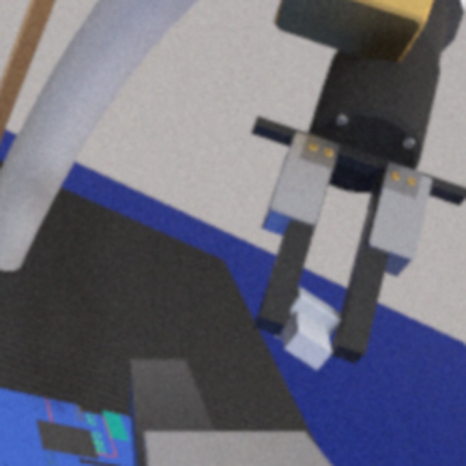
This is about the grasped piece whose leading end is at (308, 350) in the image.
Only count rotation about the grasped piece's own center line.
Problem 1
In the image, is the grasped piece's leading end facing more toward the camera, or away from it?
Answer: toward
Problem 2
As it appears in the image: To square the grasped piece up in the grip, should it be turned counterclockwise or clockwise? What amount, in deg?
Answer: counterclockwise, 13°
